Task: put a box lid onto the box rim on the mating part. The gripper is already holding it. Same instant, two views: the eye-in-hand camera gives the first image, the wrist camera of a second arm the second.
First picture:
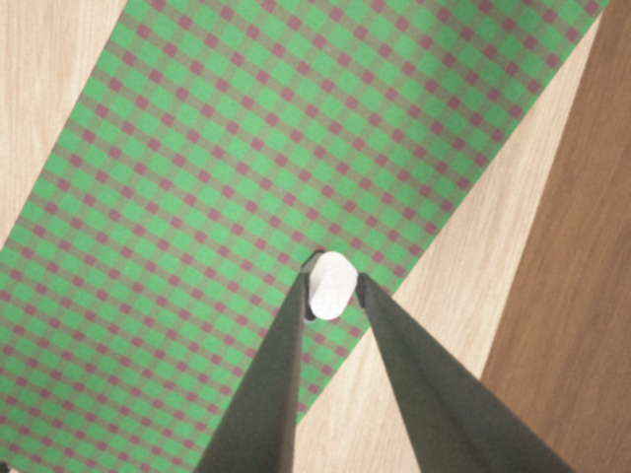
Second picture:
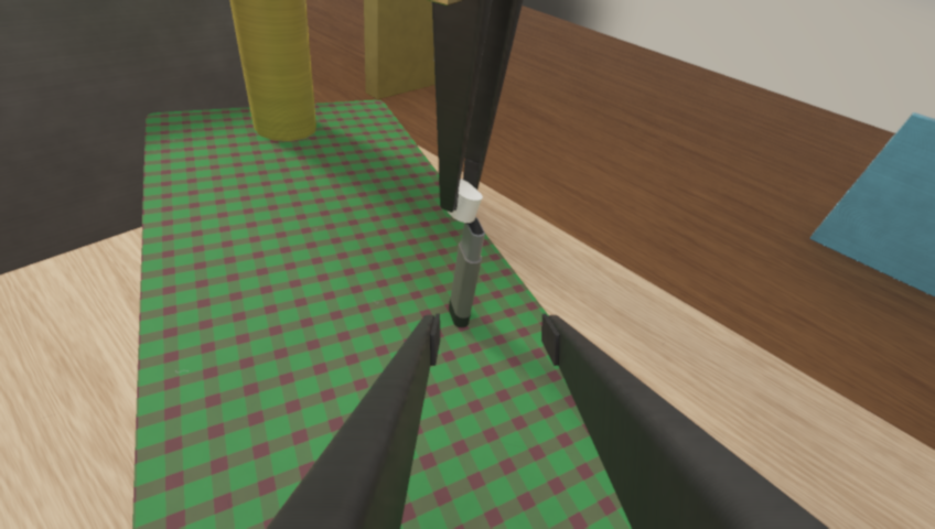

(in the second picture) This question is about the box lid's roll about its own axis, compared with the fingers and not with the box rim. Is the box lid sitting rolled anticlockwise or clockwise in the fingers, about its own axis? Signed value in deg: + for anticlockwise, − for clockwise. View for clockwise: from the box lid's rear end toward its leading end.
-26

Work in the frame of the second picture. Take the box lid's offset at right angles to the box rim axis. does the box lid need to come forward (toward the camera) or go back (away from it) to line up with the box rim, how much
forward, 10.2 mm

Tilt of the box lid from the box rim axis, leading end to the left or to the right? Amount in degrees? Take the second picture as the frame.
left, 9 deg

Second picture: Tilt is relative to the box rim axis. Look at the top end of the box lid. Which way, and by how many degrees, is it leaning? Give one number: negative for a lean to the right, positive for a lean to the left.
-9°

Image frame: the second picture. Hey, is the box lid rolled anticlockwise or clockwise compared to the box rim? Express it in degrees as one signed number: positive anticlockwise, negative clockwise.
+18

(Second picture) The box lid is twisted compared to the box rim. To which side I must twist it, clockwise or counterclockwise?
Clockwise

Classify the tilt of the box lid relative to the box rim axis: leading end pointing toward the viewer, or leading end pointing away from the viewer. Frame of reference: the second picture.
toward

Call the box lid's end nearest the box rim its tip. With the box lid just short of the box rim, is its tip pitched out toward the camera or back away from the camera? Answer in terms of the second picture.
Out toward the camera
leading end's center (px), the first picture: (326, 277)
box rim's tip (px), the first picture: (317, 306)
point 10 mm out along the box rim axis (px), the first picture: (318, 315)
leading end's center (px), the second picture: (456, 210)
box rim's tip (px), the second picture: (474, 225)
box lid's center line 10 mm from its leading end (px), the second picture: (461, 196)
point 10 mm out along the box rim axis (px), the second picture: (477, 212)
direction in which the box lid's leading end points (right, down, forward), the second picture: [-0.29, 0.79, 0.54]
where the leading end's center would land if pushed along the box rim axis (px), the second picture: (456, 213)
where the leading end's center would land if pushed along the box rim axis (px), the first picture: (325, 276)

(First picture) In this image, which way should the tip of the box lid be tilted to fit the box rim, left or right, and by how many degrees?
Right, 10 degrees

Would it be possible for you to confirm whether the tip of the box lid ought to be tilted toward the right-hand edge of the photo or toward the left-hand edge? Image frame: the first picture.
It ought to be tilted toward the right-hand edge.
